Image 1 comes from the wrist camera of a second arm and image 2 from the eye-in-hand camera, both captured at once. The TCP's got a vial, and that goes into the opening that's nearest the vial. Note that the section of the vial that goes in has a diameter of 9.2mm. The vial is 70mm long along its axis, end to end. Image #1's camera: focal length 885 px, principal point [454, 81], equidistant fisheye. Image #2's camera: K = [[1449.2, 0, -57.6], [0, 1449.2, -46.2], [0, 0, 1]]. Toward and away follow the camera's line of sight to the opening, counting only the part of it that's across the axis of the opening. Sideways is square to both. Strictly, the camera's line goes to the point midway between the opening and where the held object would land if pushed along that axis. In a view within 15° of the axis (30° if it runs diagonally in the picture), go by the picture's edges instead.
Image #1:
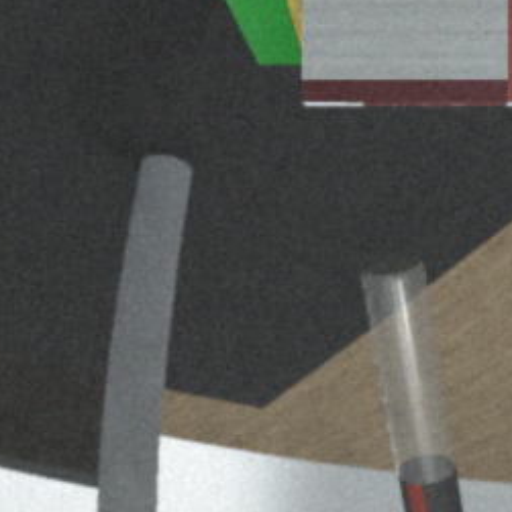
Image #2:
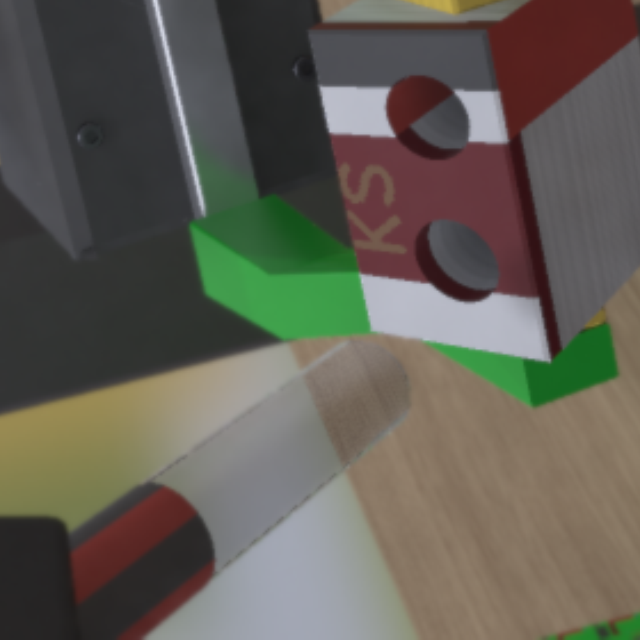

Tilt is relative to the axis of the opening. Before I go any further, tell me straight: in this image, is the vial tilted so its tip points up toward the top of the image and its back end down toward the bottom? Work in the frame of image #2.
No
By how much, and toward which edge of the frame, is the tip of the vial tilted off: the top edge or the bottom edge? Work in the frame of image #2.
3° toward the bottom edge
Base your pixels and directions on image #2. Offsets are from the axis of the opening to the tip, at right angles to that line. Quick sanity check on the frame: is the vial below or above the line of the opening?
Below
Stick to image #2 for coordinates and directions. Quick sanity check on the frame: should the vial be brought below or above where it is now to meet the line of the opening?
Above
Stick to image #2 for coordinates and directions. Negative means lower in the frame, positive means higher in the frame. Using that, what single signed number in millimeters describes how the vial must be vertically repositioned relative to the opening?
+3.2 mm
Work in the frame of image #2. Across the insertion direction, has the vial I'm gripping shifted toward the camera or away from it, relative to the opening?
It has shifted toward the camera.
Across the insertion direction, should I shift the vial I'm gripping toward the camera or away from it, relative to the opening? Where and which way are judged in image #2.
I should shift it away from the camera.
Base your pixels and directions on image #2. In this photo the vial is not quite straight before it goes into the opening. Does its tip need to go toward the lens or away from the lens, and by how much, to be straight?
Toward the lens, 8°
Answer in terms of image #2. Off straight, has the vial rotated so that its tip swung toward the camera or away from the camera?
Away from the camera
